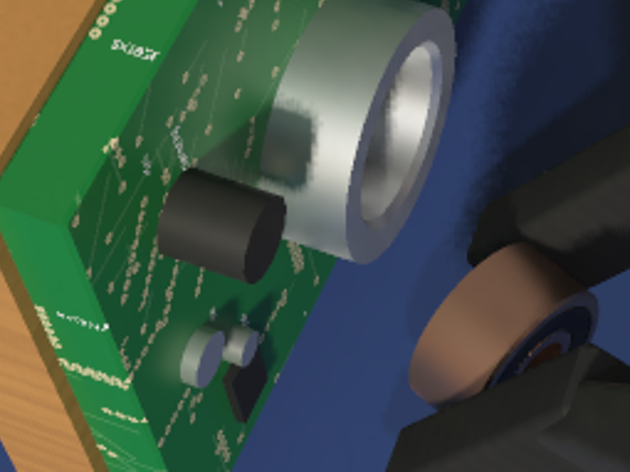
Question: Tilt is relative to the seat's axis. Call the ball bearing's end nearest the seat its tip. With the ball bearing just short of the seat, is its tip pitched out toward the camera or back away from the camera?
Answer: Back away from the camera
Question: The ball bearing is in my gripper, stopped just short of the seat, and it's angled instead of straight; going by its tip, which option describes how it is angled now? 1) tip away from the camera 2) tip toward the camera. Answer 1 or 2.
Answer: 1
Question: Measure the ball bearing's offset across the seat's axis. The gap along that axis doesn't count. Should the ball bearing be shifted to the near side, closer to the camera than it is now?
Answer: No
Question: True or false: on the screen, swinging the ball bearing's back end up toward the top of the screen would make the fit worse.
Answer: False
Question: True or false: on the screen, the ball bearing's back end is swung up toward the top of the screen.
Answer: False
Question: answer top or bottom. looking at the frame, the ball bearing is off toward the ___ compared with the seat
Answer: bottom
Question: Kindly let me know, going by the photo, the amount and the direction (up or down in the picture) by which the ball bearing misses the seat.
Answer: Down, 13.5 mm
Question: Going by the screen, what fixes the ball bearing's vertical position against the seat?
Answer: Bring it higher
